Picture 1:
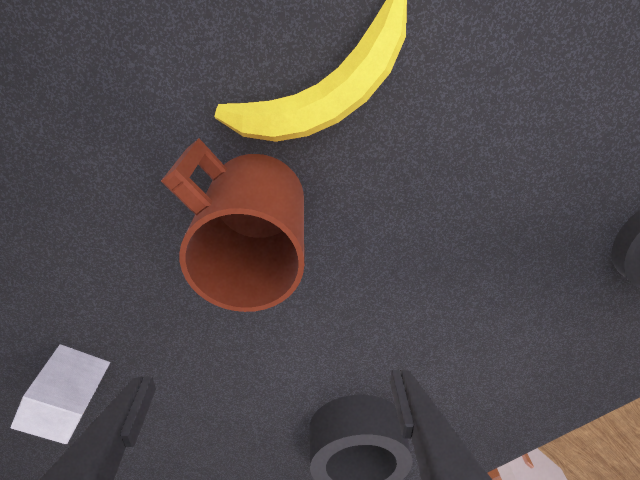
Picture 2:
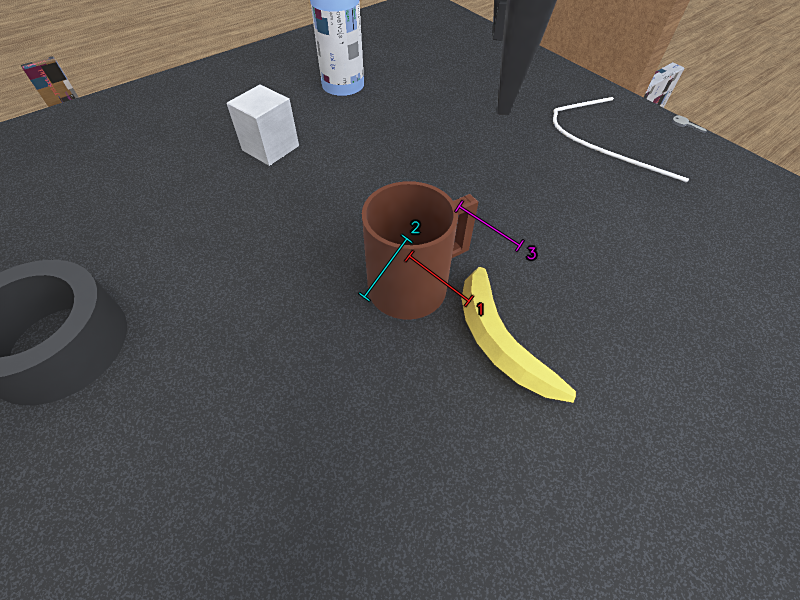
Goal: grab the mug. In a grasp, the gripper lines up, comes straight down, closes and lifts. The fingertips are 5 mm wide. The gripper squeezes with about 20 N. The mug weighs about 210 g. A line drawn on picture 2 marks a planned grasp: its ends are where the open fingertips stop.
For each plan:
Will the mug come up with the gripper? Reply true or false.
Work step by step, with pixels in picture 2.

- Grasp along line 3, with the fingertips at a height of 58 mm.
Open fingertips: (459, 206) and (519, 245)
Way in: clear.
The fingers overlap it by 21 mm from their tips.
They only catch its edge, so the first finger pushes it aside.
Answer: false
